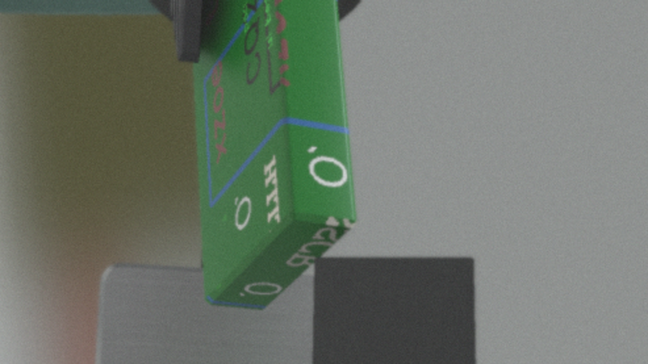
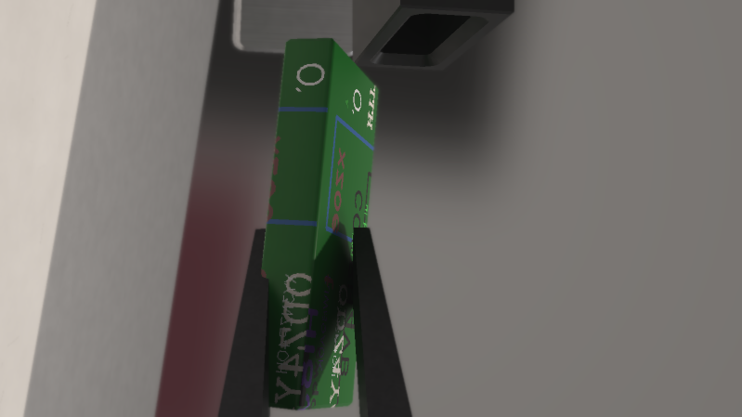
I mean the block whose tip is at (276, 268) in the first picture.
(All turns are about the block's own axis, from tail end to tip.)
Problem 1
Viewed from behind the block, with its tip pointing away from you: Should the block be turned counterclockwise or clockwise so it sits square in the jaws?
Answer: Clockwise
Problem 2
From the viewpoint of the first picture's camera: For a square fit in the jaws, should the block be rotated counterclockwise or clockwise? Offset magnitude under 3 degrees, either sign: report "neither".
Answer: Counterclockwise
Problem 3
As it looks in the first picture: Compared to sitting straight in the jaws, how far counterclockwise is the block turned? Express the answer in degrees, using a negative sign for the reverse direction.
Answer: -19
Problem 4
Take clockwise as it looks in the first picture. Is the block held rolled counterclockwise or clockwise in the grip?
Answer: Clockwise
